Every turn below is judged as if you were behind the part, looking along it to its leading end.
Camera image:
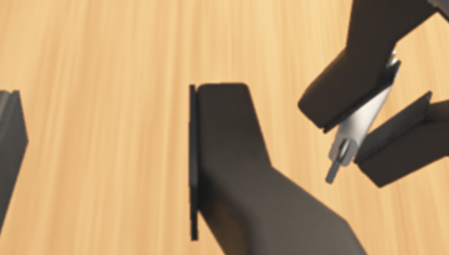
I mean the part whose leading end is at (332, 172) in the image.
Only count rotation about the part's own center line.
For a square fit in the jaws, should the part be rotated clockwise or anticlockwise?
anticlockwise
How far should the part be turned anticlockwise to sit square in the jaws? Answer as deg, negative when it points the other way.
24
